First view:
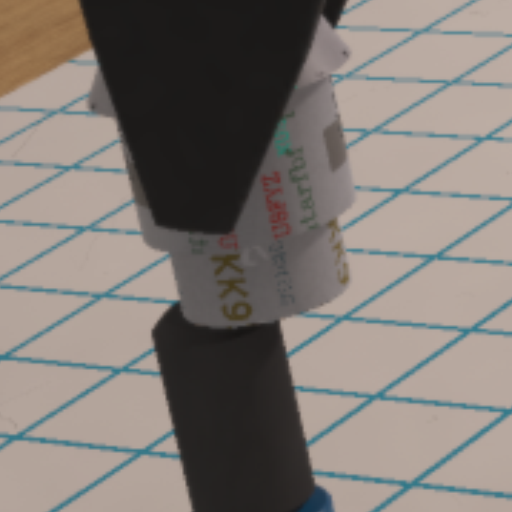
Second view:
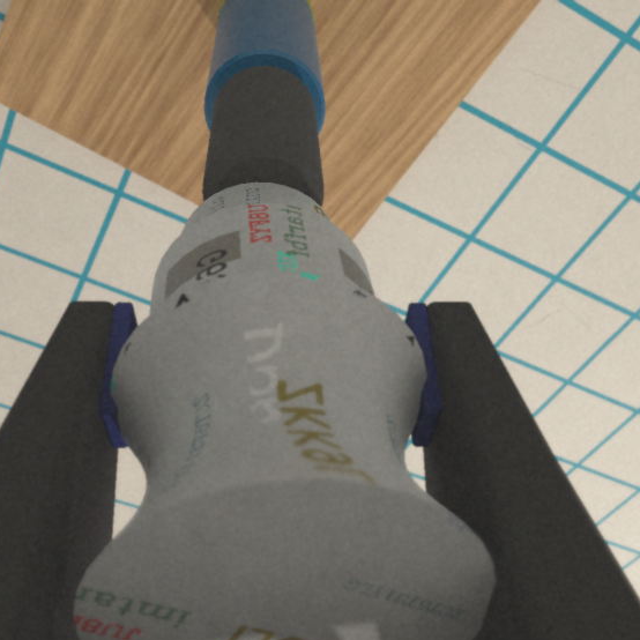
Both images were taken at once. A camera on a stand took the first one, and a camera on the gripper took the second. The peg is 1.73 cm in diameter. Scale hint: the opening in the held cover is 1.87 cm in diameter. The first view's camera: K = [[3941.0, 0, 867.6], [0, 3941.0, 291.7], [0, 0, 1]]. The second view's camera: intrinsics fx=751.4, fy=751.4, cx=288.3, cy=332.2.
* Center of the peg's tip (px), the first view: (211, 307)
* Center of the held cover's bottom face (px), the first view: (267, 297)
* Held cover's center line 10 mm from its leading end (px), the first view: (252, 228)
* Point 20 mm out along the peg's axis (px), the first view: (180, 171)
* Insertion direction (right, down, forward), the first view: [0.14, 0.92, 0.37]
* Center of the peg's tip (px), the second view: (263, 200)
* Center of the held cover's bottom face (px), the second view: (258, 253)
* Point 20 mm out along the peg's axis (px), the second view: (261, 283)
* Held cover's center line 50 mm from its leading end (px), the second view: (282, 538)
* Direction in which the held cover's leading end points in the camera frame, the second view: [-0.08, -0.62, 0.78]
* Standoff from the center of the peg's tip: 0.08 cm
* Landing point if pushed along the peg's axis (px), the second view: (258, 250)
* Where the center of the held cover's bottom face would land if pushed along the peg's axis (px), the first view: (268, 302)
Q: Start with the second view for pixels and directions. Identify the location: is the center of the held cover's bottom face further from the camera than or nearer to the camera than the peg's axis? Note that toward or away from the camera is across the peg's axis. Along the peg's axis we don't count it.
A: Further
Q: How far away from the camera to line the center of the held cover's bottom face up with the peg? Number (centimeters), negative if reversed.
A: -0.83
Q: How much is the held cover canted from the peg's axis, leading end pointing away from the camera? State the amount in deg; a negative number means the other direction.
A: +1
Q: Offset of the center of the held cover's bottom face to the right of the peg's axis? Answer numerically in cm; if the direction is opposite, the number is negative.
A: -0.05
